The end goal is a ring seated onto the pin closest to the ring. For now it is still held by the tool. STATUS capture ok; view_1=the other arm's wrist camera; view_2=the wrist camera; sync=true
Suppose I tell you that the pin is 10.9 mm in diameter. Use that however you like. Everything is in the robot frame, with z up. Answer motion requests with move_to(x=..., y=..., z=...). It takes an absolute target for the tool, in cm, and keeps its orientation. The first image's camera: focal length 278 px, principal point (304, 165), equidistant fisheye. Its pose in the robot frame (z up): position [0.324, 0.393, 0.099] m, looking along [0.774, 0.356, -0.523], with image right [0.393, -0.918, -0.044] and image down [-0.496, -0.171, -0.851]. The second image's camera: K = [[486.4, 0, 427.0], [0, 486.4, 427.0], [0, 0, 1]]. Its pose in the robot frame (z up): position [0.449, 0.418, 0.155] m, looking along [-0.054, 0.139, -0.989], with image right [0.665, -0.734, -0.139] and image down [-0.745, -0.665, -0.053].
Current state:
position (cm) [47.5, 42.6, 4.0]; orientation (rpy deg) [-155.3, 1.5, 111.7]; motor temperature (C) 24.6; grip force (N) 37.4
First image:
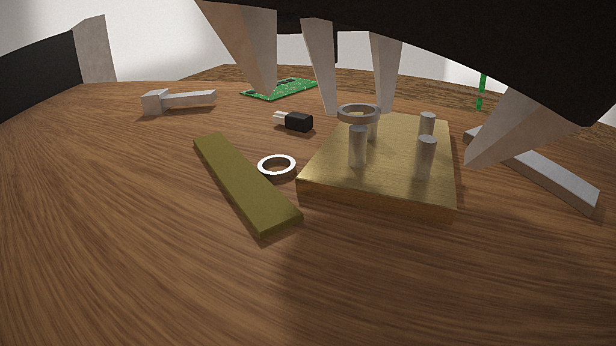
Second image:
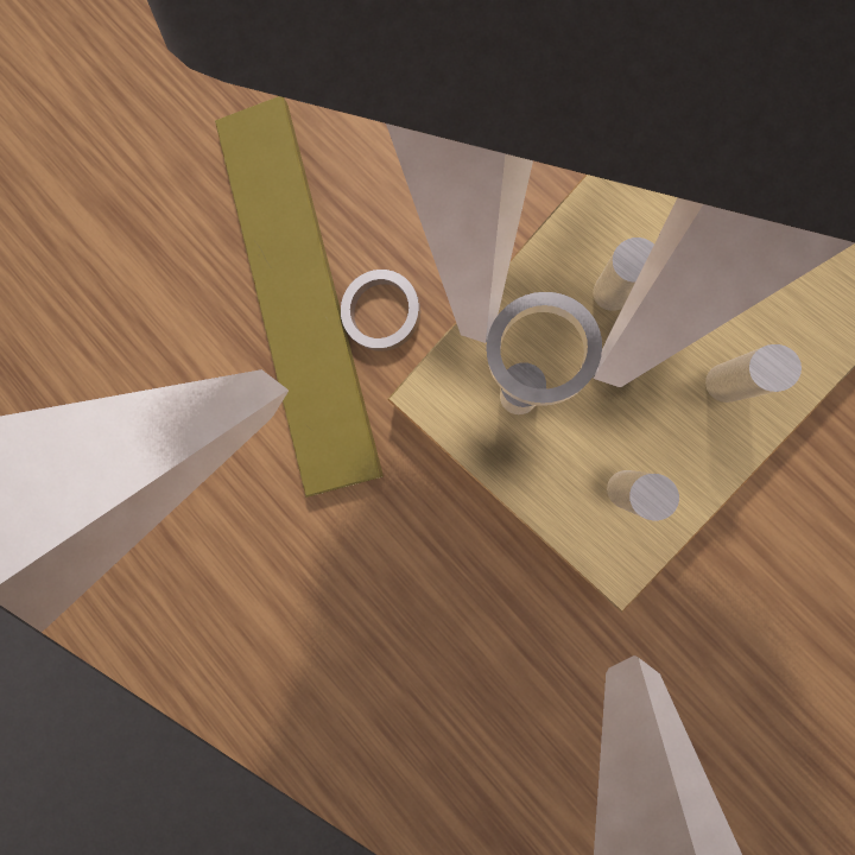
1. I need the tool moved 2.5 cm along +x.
move_to(x=50.0, y=42.6, z=4.0)
